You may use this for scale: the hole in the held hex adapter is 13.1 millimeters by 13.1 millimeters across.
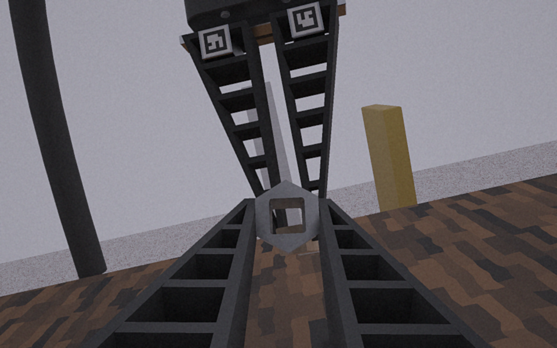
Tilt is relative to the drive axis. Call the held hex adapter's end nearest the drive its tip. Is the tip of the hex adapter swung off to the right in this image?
No.
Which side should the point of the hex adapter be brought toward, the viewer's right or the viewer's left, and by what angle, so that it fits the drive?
The viewer's right, 9°
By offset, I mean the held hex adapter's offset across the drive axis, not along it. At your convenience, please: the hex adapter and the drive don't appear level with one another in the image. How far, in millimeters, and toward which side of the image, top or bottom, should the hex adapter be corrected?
Toward the bottom, 7 mm
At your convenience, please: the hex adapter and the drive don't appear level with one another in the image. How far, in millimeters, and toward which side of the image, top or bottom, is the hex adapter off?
Toward the top, 7 mm
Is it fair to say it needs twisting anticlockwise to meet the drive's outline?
Yes
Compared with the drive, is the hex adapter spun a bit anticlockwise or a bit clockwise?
clockwise
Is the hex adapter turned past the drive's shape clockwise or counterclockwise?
clockwise
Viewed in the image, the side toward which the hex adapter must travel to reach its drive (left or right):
Right
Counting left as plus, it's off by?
1 mm
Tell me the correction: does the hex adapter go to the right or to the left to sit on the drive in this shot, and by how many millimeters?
To the right, 1 millimeter
